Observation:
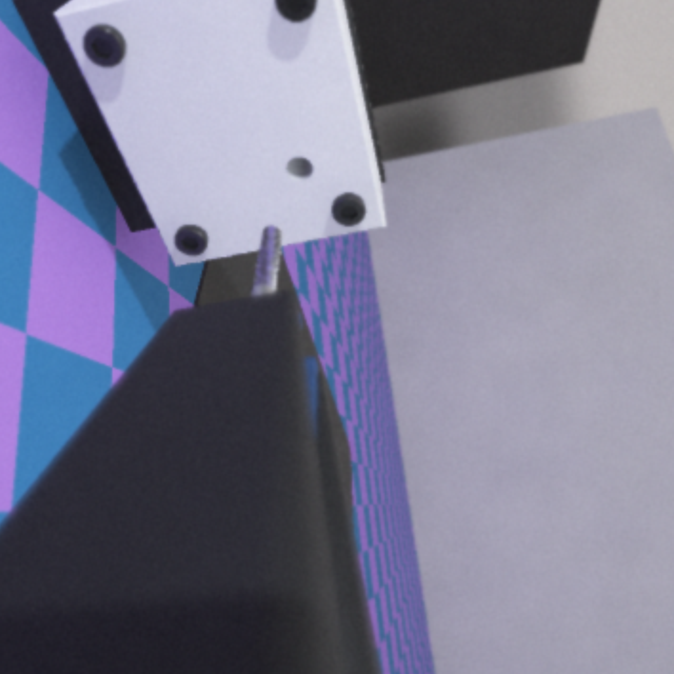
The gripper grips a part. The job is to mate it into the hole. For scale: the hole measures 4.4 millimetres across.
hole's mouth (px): (299, 169)
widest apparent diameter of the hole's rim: 27 px
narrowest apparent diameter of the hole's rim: 24 px
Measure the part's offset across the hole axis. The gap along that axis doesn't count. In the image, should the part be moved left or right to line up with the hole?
Right
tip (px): (272, 233)
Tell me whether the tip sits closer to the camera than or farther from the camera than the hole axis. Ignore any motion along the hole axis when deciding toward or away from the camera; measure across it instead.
farther
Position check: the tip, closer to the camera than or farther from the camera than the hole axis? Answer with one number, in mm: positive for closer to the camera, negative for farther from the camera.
-1.6
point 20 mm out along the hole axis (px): (293, 239)
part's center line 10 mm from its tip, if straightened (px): (266, 276)
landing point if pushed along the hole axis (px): (281, 175)
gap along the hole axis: 16.8 mm
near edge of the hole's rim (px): (301, 156)
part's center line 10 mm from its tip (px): (265, 277)
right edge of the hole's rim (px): (313, 170)
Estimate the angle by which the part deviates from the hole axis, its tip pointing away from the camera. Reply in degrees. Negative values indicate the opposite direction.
-1
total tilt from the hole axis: 1°
